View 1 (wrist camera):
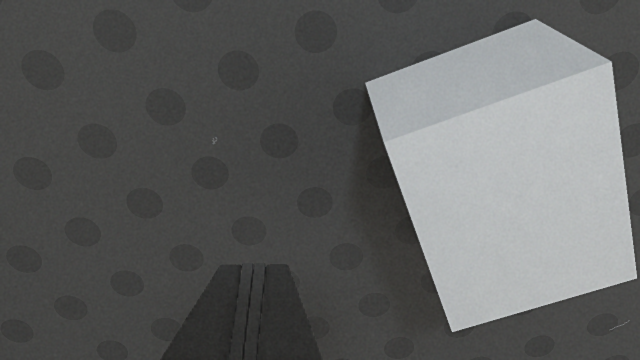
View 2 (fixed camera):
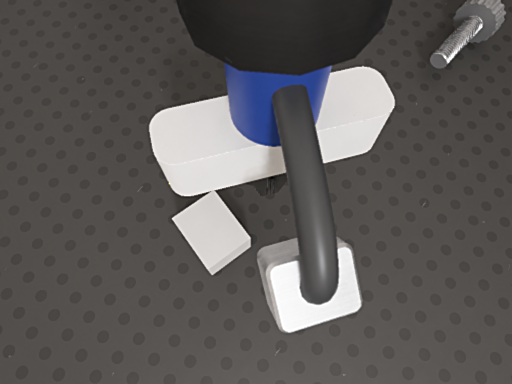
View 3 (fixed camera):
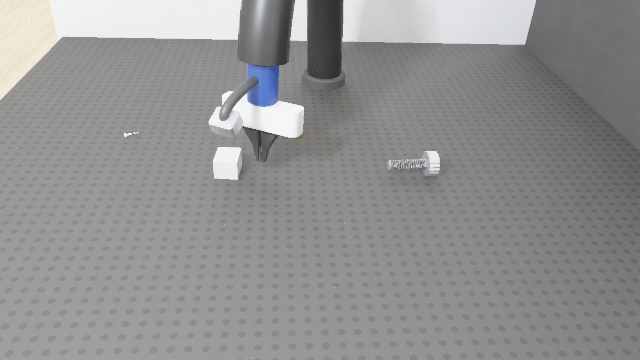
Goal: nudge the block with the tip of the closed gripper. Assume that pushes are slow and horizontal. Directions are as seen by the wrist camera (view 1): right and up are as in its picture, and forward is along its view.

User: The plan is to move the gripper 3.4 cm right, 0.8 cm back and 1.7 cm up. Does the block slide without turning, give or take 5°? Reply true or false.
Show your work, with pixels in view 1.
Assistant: The push goes from (254, 274) to (435, 189).
In view 1, it goes mostly right.
The center of mass is at (493, 175). Projected to the push's height, it's at (505, 192).
The push's line passes above the center of mass.
Pushing right, above the center of mass, turns it clockwise.
Answer: false

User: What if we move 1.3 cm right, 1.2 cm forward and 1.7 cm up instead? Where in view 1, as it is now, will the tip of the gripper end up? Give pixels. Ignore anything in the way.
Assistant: (318, 188)
